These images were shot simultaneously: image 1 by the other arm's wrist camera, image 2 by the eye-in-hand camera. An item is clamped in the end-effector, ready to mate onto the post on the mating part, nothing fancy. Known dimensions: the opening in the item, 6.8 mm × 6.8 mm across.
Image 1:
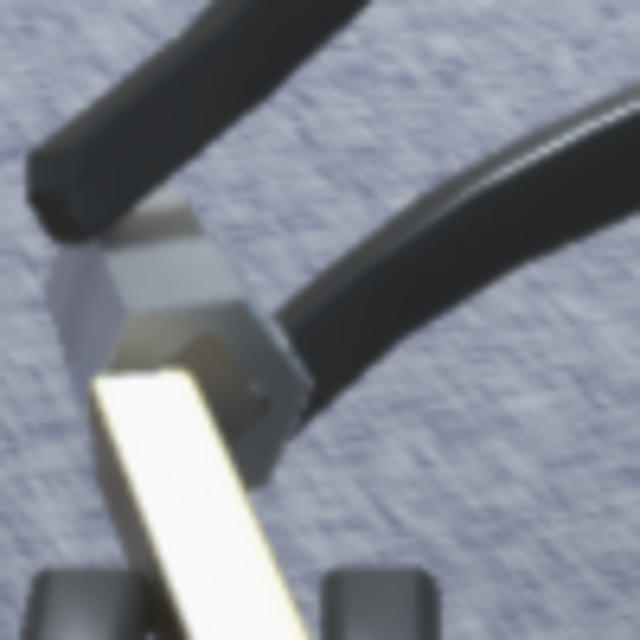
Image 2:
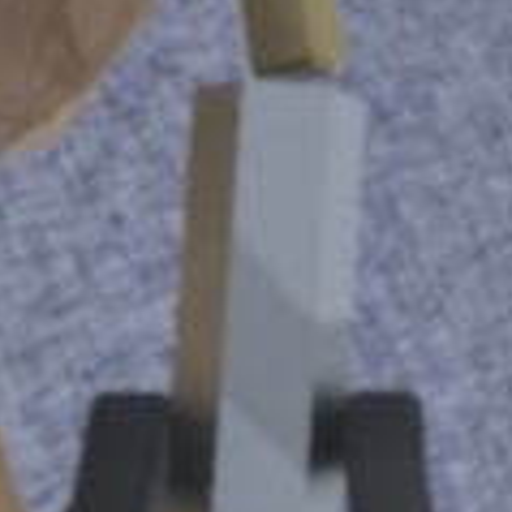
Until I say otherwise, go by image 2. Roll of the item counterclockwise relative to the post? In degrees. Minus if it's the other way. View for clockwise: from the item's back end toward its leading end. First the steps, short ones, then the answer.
Across its leading end, its midline runs from (198, 85) to (360, 99)
Matched to the post, that would run from (209, 94) to (352, 90)
So it's rolled about 35° clockwise
Answer: -35
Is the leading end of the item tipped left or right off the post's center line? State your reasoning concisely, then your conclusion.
Leading end at (280, 92)
30 mm back along its center line: (255, 454)
If it were straight, that would be at (325, 452)
The difference has a component of 70.5 px left
At about 12.29 px/mm, that's 70.5 / 12.29 = 5.7 mm
Its back end leans asin(5.7 / 30) = 11° that way, so its leading end points right
Answer: right
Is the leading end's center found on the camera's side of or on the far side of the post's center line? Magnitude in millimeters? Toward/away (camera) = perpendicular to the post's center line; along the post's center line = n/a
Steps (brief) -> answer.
Image 2: leading end at (280, 92), post at (299, 75)
Image 1: leading end at (198, 402), post at (141, 421)
Let g be the gap along the axis, d the offset away from image 2's camera, and s the offset to the right in image 2
s ≈ -1.8 mm
In image 2 it looks 1.2 mm out along the axis: 0.98 g + 0.21 d = 1.2
In image 1 it looks 3.8 mm across the axis (right is positive): -0.99 d - 0.14 s = 3.8
Solving: g = 2.0 mm, d = -3.6 mm
Answer: camera's side, 3.6 mm
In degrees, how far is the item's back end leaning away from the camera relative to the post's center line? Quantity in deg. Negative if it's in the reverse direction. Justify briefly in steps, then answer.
If it were straight, the item would be seen about 78° from end-on
It's seen about 80° from end-on
Its back end leans 80 - 78 = 2° away from the camera, so its leading end points towards the camera
Answer: 2
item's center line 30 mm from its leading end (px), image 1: (151, 300)
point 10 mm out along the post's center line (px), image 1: (114, 357)
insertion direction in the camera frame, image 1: [0.22, 0.40, -0.89]
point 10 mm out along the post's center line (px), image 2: (314, 191)
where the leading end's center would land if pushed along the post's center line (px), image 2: (277, 69)
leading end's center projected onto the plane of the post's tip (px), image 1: (204, 415)
